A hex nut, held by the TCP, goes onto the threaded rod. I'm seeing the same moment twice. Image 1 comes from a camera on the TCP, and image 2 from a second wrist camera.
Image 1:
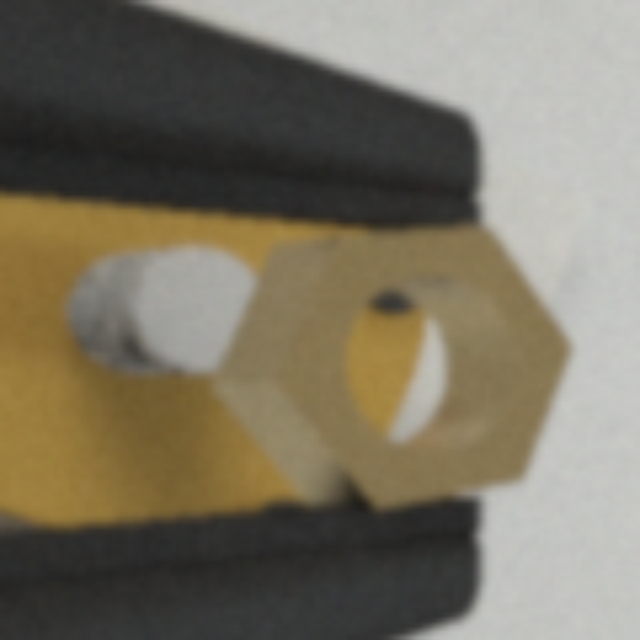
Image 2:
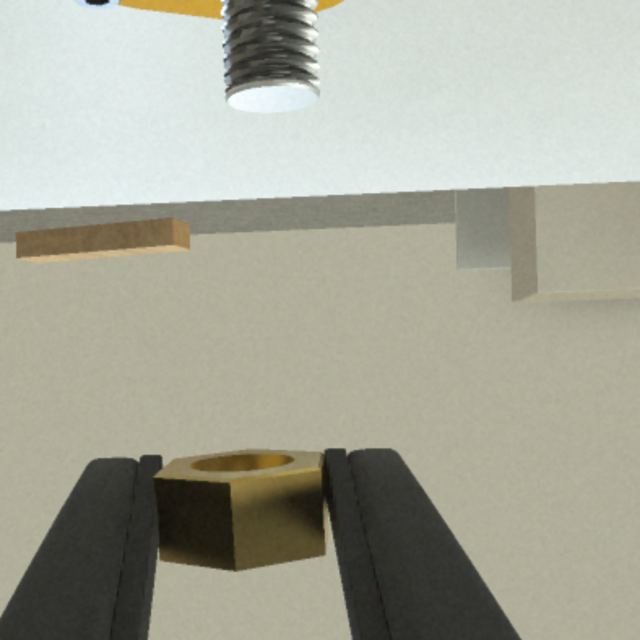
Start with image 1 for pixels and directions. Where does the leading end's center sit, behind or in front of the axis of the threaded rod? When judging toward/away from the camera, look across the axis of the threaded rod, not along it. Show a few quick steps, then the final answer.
Image 1: leading end at (365, 367), threaded rod at (202, 309)
Image 2: leading end at (242, 462), threaded rod at (272, 100)
Let g be the gap along the axis, d the offset away from image 1's camera, and s the offset downward in image 1
s ≈ 4.3 mm
In image 1 it looks 8.5 mm out along the axis: 0.3 g + 0.95 d - 0.04 s = 8.5
In image 2 it looks 34.3 mm out along the axis: 0.96 g + 0.28 d = 34.3
Solving: g = 36.4 mm, d = -2.4 mm
So: in front
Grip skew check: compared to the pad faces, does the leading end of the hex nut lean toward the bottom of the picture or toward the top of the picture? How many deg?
2° down
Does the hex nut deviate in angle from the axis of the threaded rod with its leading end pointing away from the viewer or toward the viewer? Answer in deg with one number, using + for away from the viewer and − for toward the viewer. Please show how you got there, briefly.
If it were straight, the hex nut would be seen about 21° from end-on
It's seen about 26° from end-on
Its back end leans 26 - 21 = 5° away from the viewer, so its leading end points toward the viewer
So: -5
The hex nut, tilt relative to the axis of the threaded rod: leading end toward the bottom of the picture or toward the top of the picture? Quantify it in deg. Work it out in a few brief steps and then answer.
Leading end at (365, 367)
10 mm back along its center line: (448, 362)
If it were straight, that would be at (434, 367)
The difference has a component of 4.4 px toward the top of the picture
At about 16.84 px/mm, that's 4.4 / 16.84 = 0.3 mm
Its back end leans asin(0.3 / 10) = 2° that way, so its leading end points toward the bottom of the picture
So: 2° down
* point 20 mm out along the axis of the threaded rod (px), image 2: (279, 298)
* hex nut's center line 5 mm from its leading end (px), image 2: (245, 511)
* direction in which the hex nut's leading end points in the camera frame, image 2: [-0.06, -0.99, -0.10]
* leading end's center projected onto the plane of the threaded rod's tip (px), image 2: (229, 94)
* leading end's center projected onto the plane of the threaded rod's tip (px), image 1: (170, 366)
